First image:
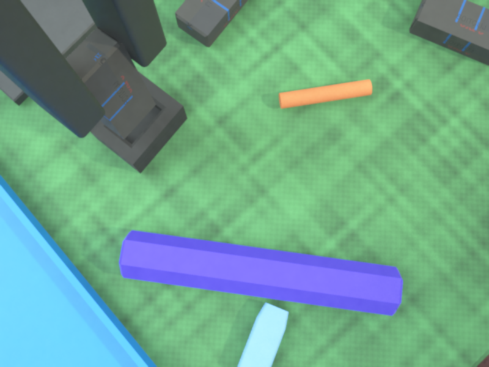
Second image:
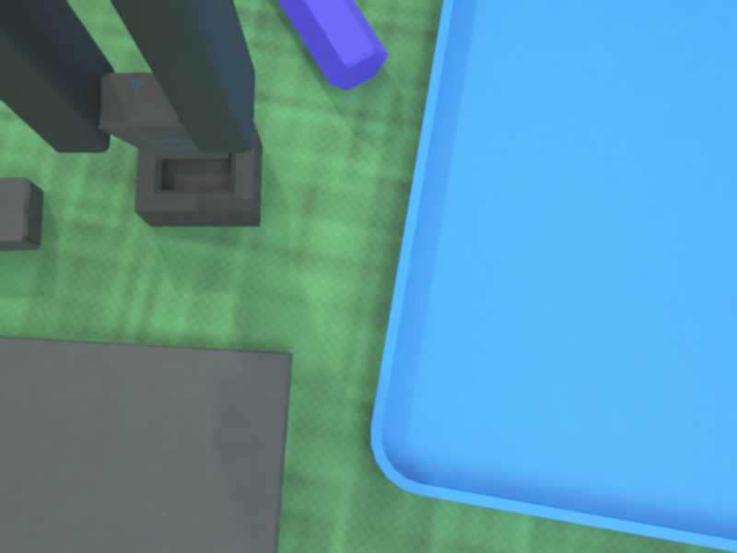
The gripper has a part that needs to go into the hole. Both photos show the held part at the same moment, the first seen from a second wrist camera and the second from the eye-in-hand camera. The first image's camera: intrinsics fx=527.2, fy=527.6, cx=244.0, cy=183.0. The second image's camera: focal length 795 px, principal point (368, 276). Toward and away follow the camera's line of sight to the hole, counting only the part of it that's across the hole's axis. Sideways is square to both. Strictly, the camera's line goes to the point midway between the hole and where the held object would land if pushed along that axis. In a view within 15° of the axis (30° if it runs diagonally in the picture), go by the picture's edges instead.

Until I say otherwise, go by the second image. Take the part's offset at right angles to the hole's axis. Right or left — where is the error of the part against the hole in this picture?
Right
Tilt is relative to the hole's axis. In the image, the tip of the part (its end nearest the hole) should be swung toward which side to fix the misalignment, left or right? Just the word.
left
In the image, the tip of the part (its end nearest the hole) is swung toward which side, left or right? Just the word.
right
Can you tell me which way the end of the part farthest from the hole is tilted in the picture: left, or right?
Left
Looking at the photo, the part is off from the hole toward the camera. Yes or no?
No
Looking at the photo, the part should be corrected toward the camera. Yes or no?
Yes
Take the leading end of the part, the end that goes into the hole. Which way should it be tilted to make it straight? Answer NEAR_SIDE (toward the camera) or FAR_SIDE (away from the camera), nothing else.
NEAR_SIDE
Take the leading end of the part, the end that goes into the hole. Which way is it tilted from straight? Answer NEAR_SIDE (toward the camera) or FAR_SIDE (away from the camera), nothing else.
FAR_SIDE
